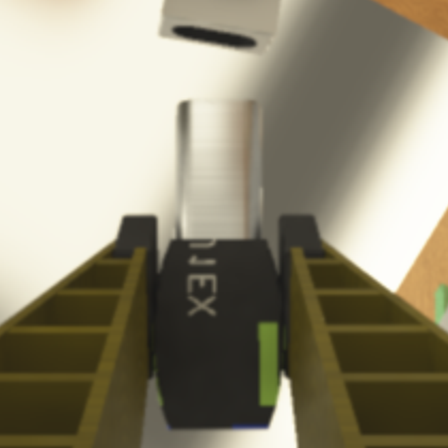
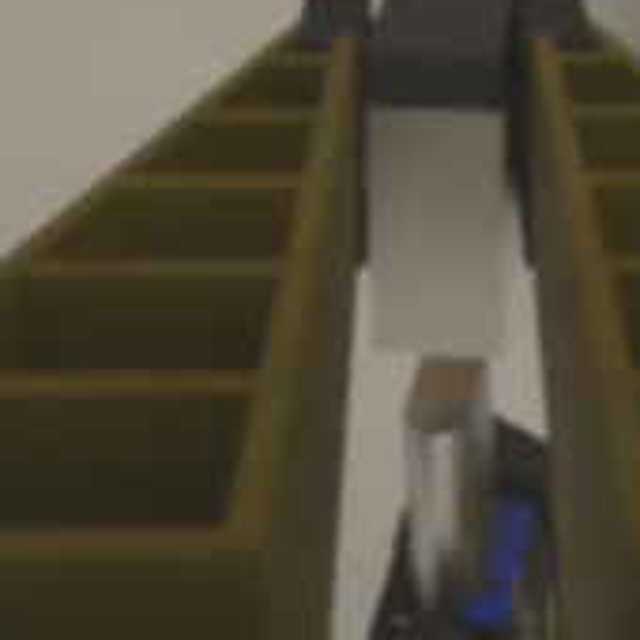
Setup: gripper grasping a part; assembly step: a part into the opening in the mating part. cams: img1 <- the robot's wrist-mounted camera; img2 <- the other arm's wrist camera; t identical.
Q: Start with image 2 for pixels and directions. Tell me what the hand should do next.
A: Swing the part's back end 8° to the near side, pivoting on its leading end. Turn it 7° clockwise, as seen from its back end. Move the part 2 mm to the near side. Then slide it straight in.
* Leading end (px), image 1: x=218, y=104
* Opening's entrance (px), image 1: x=214, y=37
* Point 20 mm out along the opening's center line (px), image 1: x=195, y=159
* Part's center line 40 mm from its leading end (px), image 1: x=218, y=367
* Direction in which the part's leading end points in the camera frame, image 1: [0.00, -0.97, 0.25]
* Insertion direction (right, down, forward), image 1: [0.15, -0.96, 0.25]
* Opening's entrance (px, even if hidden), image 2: x=449, y=295
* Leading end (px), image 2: x=446, y=382
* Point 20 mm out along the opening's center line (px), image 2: x=452, y=486
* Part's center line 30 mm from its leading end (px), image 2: x=459, y=613
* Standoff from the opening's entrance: 11 mm
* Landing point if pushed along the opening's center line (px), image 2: x=444, y=280
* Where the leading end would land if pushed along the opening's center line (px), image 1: x=227, y=40
